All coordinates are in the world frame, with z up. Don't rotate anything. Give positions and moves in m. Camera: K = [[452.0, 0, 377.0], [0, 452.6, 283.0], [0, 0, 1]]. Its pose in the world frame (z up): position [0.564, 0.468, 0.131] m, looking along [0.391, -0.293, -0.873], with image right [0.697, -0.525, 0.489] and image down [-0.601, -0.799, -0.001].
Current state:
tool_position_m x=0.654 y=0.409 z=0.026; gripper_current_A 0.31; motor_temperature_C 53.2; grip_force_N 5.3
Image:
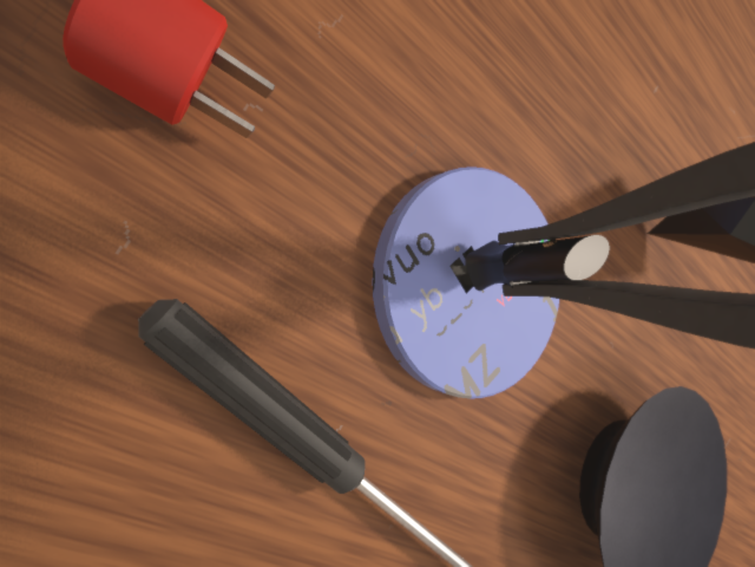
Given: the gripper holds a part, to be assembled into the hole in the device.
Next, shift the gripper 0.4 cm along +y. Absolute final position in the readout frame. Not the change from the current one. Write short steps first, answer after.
Now at x=0.654 y=0.409 z=0.026
Move by x=0.000 y=0.004 z=0.000
x: 0.654 + 0.000 = 0.654
y: 0.409 + 0.004 = 0.413
z: 0.026 + 0.000 = 0.026
Answer: x=0.654 y=0.413 z=0.026
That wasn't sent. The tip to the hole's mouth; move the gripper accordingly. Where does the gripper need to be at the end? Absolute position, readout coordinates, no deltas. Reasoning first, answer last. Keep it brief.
Now at x=0.654 y=0.409 z=0.026
Move by x=-0.002 y=0.000 z=-0.002
x: 0.654 - 0.002 = 0.652
y: 0.409 + 0.000 = 0.409
z: 0.026 - 0.002 = 0.024
Answer: x=0.652 y=0.409 z=0.024
